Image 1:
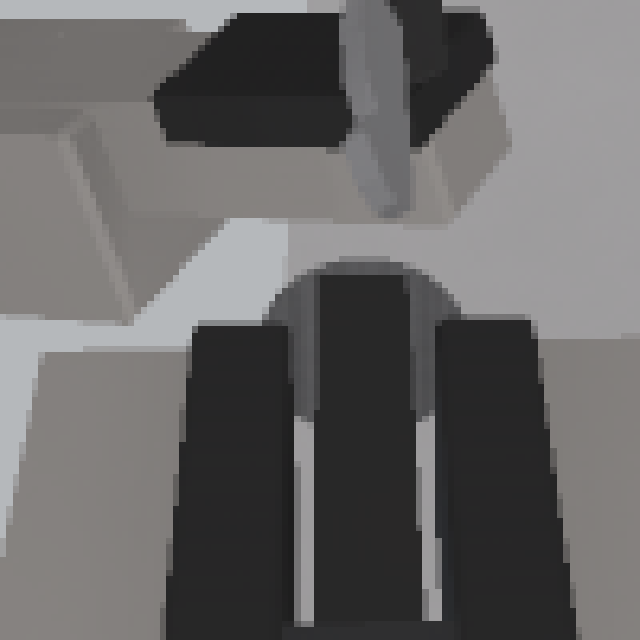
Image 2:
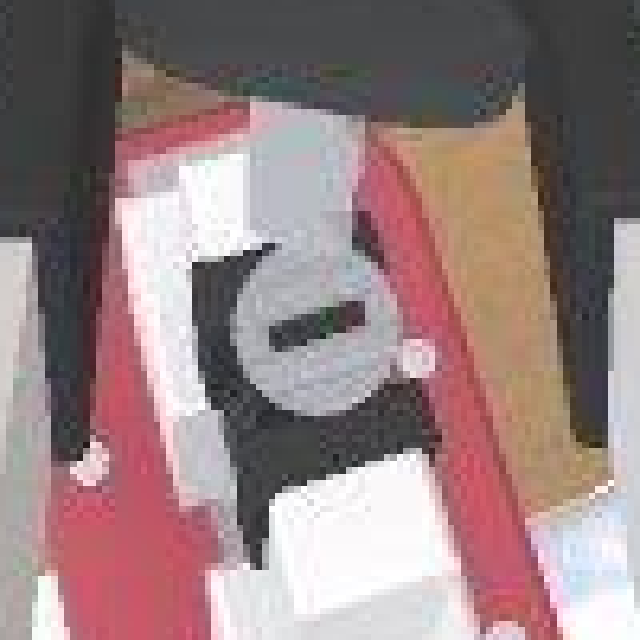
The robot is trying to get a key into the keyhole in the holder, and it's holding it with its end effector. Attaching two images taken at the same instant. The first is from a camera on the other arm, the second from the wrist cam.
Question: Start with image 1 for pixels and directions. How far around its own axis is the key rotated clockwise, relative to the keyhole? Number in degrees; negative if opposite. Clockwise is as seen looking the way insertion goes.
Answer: 27
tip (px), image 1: [377, 194]
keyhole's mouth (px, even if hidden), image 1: [363, 348]
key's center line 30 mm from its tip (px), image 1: [371, 16]
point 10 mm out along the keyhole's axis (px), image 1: [361, 266]
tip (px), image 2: [302, 238]
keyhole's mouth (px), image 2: [317, 325]
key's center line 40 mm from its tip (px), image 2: [315, 52]
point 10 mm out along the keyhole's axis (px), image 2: [320, 293]
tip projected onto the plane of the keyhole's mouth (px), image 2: [297, 315]
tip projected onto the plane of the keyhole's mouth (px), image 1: [383, 365]
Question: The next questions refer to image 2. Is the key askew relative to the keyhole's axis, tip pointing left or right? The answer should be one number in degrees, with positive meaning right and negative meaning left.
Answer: 0
